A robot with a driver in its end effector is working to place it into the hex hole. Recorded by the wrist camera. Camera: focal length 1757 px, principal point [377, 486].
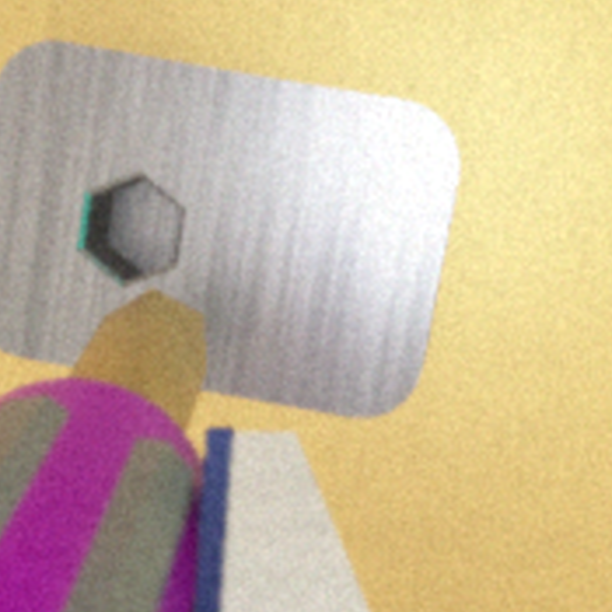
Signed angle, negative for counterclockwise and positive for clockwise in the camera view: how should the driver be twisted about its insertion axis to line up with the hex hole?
10°
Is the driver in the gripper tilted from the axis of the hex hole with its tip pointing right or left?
Left
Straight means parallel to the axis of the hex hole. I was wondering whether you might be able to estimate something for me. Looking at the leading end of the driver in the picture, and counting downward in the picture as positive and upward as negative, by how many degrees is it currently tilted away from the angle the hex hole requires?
-9°
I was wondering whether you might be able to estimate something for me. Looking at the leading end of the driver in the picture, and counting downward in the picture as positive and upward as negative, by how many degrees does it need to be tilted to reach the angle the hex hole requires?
+9°
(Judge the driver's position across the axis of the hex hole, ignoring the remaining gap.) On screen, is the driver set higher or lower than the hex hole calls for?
lower
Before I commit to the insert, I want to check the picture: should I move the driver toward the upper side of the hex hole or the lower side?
Move it toward the upper side in the picture.
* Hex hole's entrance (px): [131, 229]
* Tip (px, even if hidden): [156, 341]
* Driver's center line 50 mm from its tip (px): [53, 559]
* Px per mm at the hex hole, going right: 10.7
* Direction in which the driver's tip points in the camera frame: [0.00, -0.33, 0.94]
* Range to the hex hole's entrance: 16.7 cm
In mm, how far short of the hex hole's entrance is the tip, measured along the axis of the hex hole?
Unclear from nearly end-on: roughly 1 to 19 mm. A look from the side would help.
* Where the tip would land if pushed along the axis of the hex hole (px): [188, 323]
